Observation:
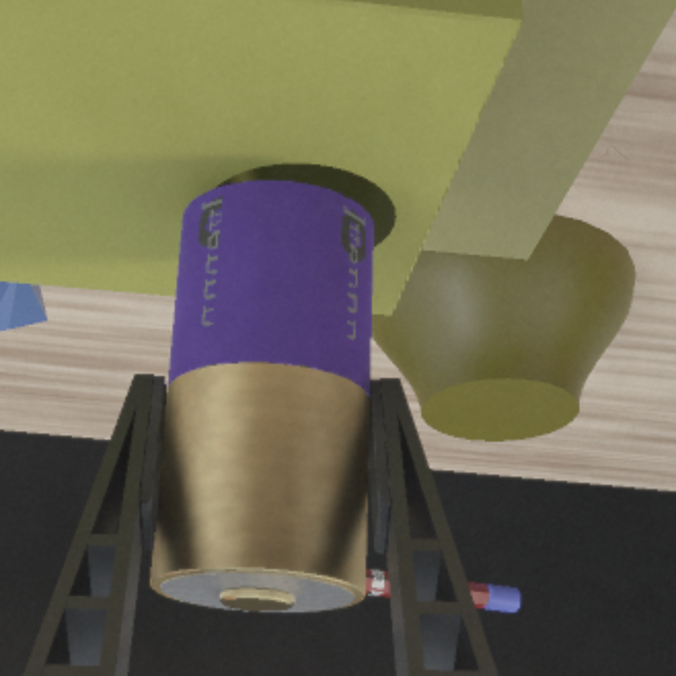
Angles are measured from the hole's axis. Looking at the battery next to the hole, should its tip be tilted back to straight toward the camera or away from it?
Its tip should be tilted back away from the camera.
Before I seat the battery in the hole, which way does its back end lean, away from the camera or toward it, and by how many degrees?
Away from the camera, by 5.1 degrees.
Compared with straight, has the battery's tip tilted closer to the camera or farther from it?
Closer to the camera.
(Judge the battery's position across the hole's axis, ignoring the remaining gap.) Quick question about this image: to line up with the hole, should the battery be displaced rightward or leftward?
It should be displaced rightward.
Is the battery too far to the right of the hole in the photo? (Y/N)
N
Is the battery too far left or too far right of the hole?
left
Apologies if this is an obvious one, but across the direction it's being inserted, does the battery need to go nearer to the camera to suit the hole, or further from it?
further
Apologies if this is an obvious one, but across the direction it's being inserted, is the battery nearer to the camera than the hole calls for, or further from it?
nearer
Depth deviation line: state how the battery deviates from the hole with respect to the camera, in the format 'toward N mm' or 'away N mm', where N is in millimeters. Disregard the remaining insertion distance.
toward 1.7 mm
